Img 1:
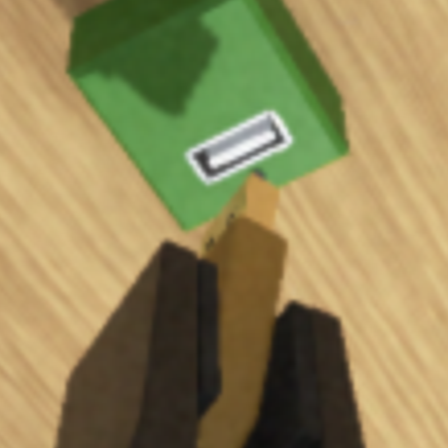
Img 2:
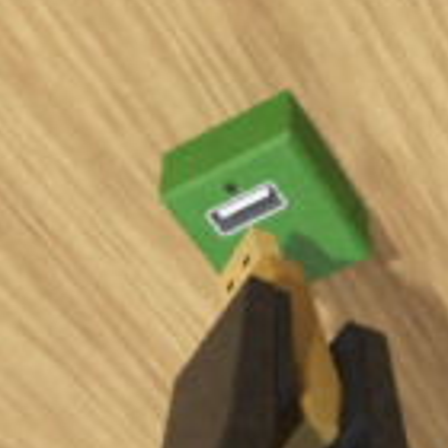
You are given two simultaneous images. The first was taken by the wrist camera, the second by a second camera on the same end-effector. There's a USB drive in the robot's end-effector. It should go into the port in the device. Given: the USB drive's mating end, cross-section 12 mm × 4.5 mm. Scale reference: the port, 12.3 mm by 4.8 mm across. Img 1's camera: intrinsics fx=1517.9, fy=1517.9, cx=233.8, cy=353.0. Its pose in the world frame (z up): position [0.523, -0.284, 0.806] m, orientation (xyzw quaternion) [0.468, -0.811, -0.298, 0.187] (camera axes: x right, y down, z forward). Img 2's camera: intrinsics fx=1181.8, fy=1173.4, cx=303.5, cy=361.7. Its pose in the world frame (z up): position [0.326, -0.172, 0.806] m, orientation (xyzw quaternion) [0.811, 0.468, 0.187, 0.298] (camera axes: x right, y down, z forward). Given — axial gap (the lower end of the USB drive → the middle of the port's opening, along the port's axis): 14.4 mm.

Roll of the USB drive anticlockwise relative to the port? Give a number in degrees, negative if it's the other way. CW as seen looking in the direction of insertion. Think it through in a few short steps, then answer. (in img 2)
Across its leading end, its midline runs from (233, 253) to (257, 262)
Matched to the port, that would run from (238, 249) to (252, 267)
So it's rolled about 30° anticlockwise
So: 30
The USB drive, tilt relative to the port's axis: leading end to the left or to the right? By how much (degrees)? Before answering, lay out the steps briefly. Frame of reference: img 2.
Leading end at (245, 258)
30 mm back along its center line: (276, 374)
If it were straight, that would be at (242, 381)
The difference has a component of 33.7 px to the right
At about 6.96 px/mm, that's 33.7 / 6.96 = 4.8 mm
Its rear end leans asin(4.8 / 30) = 9° that way, so its leading end points to the left
So: left, 9°
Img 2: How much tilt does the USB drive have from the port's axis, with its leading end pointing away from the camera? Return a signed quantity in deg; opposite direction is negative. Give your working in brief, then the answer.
Leading end at (245, 258)
30 mm back along its center line: (276, 374)
If it were straight, that would be at (242, 381)
The difference has a component of 5.6 px nearer to the camera
At about 5.14 px/mm, that's 5.6 / 5.14 = 1.1 mm
Its rear end leans asin(1.1 / 30) = 2° that way, so its leading end points further from the camera
So: 2
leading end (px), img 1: (242, 211)
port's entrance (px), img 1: (238, 147)
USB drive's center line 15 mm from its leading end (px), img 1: (225, 287)
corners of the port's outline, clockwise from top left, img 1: (189, 154), (270, 114), (288, 141), (208, 179)
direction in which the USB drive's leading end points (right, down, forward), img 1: [0.14, -0.67, 0.73]
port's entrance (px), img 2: (246, 209)
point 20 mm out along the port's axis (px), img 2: (244, 279)
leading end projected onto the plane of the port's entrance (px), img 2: (246, 209)
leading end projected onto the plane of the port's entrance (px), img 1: (238, 147)
